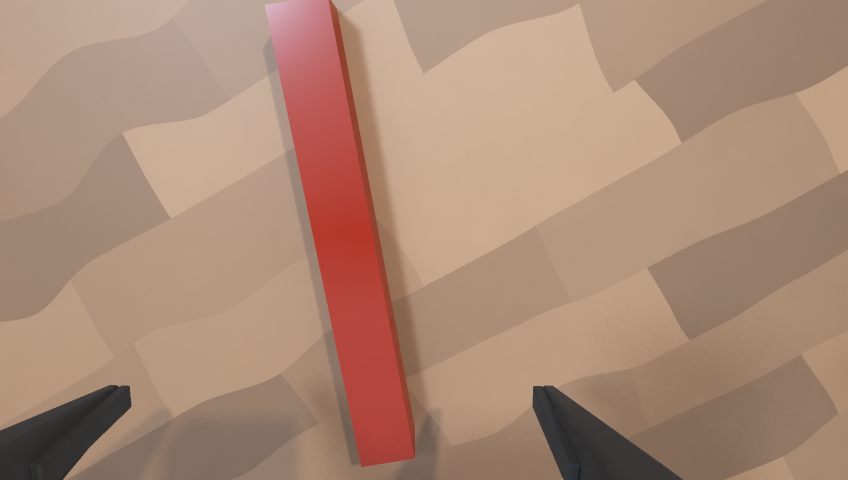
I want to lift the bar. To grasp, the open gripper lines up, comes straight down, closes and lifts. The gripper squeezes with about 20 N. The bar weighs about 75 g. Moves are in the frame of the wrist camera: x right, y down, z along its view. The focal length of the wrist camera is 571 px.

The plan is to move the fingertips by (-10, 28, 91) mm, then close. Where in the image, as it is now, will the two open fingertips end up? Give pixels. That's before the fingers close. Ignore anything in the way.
(221, 403) and (466, 403)

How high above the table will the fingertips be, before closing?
5 mm

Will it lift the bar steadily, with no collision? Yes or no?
Yes

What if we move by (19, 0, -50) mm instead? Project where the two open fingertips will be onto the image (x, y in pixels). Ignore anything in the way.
(90, 479) and (704, 478)

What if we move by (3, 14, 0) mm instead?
(143, 451) and (544, 450)
